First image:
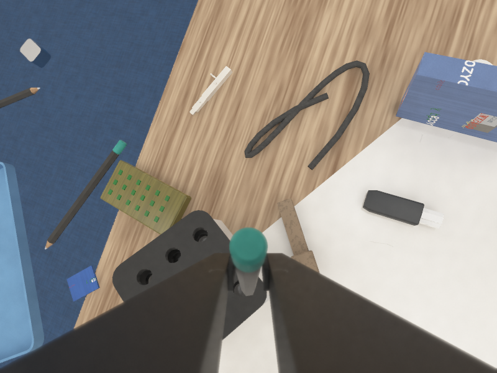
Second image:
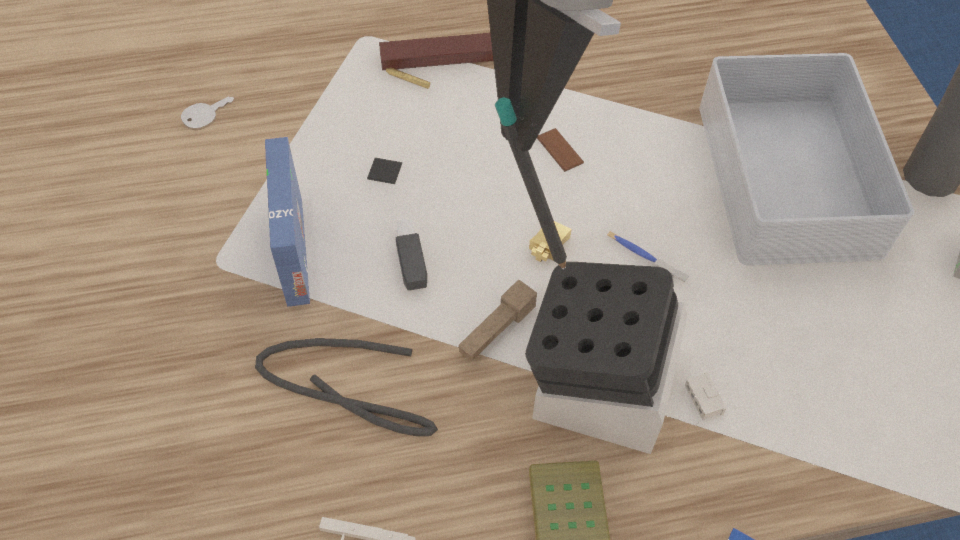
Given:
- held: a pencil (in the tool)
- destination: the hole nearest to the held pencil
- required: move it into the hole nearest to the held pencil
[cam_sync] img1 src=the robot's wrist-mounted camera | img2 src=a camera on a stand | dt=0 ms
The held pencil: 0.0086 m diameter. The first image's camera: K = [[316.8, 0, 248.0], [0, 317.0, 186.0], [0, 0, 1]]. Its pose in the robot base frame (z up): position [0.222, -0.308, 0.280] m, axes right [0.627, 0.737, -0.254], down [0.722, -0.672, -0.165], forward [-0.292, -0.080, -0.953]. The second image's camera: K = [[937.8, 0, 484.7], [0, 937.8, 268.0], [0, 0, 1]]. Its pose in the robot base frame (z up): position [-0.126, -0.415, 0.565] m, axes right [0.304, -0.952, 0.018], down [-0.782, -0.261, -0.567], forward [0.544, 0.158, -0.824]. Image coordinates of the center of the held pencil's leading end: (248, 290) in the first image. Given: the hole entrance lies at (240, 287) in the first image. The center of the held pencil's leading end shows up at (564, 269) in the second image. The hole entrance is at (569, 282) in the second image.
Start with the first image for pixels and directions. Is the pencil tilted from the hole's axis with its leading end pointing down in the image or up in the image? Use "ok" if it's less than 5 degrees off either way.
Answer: ok
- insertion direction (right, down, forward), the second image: [0.29, 0.62, 0.73]
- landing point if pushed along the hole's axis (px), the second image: (567, 276)
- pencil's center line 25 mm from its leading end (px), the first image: (248, 287)
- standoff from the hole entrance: 7.4 mm
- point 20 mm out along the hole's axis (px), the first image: (239, 285)
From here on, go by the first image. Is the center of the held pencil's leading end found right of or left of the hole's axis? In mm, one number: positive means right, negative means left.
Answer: 5.3
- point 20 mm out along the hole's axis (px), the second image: (561, 263)
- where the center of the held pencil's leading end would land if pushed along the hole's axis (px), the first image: (248, 291)
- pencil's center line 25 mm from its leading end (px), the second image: (554, 243)
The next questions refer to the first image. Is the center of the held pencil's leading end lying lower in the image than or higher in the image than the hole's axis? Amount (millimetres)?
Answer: 2.1 mm lower
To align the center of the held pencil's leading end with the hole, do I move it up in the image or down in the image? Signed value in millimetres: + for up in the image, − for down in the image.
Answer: 2.1
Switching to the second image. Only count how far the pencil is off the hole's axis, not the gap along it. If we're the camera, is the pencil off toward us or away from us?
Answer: away from us
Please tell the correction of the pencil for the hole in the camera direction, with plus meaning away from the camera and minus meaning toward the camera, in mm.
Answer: -5.7 mm
